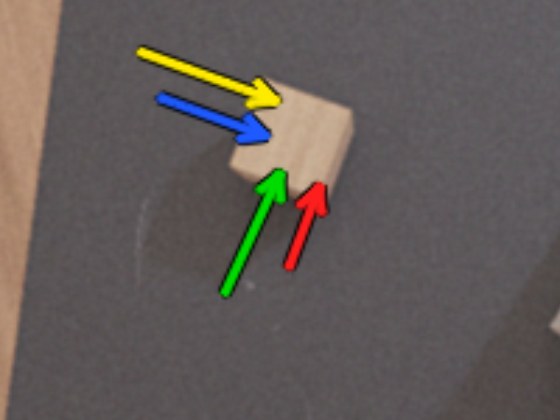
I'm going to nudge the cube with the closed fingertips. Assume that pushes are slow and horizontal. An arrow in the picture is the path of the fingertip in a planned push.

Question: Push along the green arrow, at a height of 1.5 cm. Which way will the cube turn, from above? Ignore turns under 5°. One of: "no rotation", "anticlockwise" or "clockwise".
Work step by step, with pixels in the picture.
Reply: The push goes from (225, 292) to (279, 174).
In the picture, it goes mostly up.
The center of mass is at (295, 146).
The push's line passes through the center of mass.
Pushing up, through the center of mass, slides it with almost no turn.
Answer: no rotation
